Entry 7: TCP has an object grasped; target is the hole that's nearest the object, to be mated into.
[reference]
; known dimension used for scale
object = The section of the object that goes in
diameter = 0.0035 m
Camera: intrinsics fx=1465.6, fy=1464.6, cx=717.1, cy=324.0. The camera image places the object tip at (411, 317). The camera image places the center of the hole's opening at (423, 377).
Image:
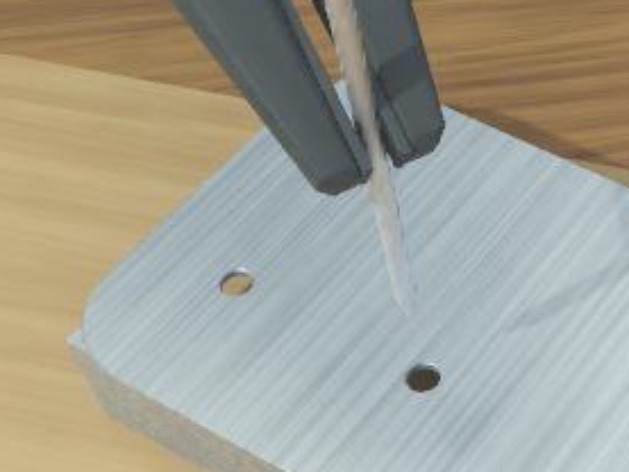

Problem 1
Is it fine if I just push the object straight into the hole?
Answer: Yes. It's lined up and straight, so push it straight in.
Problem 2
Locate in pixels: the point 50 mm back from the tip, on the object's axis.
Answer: (359, 90)
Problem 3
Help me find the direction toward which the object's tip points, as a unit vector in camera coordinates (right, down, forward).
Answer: [-0.03, 0.60, 0.80]
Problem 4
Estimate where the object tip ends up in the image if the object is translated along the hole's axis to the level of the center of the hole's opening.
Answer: (424, 375)
